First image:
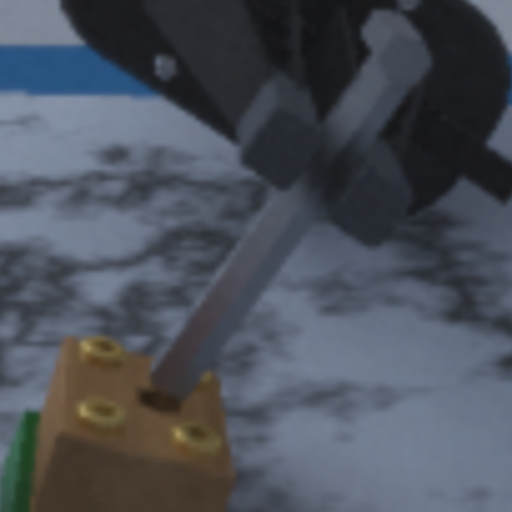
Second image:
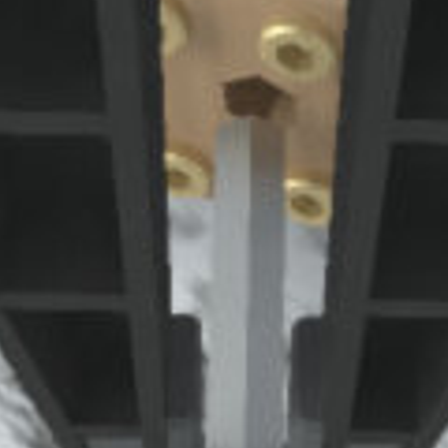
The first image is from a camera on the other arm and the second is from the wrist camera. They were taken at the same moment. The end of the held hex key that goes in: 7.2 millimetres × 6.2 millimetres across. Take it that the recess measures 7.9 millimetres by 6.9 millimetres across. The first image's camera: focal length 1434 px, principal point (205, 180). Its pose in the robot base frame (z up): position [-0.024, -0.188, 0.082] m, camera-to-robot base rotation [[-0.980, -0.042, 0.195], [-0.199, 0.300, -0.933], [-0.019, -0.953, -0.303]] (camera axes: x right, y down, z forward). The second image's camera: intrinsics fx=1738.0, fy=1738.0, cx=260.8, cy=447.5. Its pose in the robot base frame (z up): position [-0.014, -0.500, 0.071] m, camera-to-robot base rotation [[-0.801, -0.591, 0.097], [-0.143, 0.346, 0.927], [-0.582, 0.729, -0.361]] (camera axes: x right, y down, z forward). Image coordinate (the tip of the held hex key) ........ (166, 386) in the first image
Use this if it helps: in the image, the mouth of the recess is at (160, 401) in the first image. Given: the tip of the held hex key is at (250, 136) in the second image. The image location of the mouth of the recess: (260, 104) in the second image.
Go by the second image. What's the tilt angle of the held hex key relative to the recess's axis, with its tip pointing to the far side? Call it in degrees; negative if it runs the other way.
+5
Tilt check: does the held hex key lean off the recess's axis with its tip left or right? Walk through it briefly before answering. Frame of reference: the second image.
Tip at (250, 136)
20 mm back along its center line: (247, 322)
If it were straight, that would be at (180, 316)
The difference has a component of 64.5 px right
At about 11.82 px/mm, that's 64.5 / 11.82 = 5.5 mm
Its back end leans asin(5.5 / 20) = 16° that way, so its tip points left
So: left
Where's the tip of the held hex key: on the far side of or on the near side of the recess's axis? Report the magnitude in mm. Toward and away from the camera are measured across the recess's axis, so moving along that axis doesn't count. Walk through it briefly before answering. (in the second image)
The second image: tip at (250, 136), recess at (260, 104)
The first image: tip at (166, 386), recess at (160, 401)
Let g be the gap along the axis, d the offset away from the second image's camera, and s the offset to the right in the second image
s ≈ 0.2 mm
In the second image it looks 3.0 mm out along the axis: 0.8 g + 0.6 d = 3.0
In the first image it looks 2.2 mm out along the axis: 0.91 g - 0.41 d - 0.06 s = 2.2
Solving: g = 2.9 mm, d = 1.1 mm
So: 1.1 mm to the far side
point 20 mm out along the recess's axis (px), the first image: (202, 273)
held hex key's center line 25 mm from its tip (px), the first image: (267, 244)
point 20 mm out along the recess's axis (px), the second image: (190, 281)
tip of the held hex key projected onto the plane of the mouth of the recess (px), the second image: (260, 111)
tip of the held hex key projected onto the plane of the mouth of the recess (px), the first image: (159, 404)
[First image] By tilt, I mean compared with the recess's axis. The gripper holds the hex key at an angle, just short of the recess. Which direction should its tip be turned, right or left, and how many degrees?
Right, 16 degrees
